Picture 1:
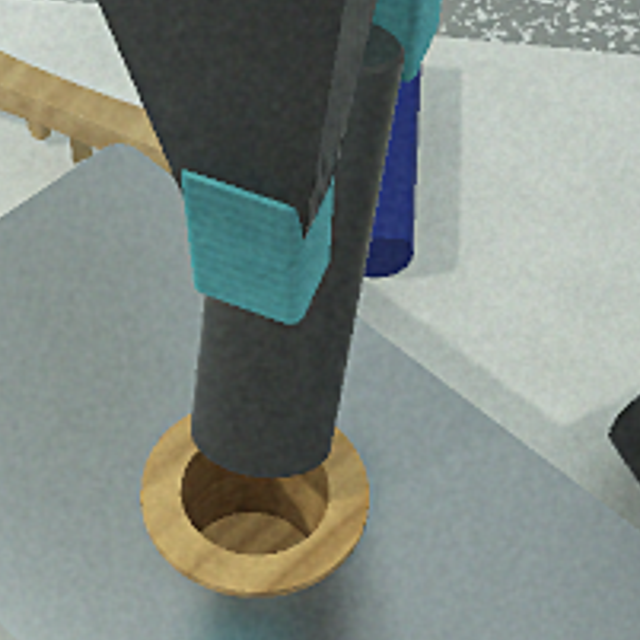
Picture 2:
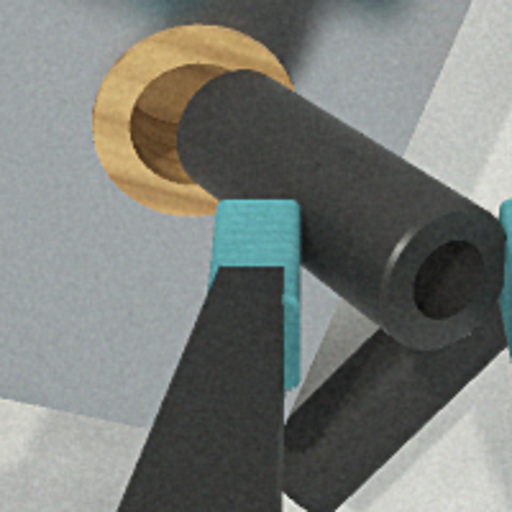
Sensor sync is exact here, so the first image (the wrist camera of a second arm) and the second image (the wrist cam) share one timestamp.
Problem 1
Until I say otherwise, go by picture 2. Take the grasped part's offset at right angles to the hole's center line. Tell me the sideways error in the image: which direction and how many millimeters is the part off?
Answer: Right, 4.6 mm

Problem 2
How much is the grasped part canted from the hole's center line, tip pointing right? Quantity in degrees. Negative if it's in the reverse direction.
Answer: -21
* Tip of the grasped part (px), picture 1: [261, 434]
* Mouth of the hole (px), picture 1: [255, 490]
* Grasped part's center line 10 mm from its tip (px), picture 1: [271, 365]
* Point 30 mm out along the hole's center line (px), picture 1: [262, 337]
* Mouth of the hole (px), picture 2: [197, 125]
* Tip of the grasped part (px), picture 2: [235, 131]
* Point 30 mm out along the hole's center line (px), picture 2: [223, 233]
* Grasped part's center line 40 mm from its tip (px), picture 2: [402, 248]
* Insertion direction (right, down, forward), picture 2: [-0.19, -0.45, 0.87]
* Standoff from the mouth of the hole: 5.3 mm
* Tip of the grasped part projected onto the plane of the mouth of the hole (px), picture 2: [230, 114]
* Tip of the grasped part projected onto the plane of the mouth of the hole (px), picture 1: [260, 458]

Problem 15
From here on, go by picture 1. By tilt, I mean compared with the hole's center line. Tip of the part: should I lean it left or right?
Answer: Right.

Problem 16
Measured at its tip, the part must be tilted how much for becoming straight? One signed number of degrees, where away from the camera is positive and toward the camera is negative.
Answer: +21°
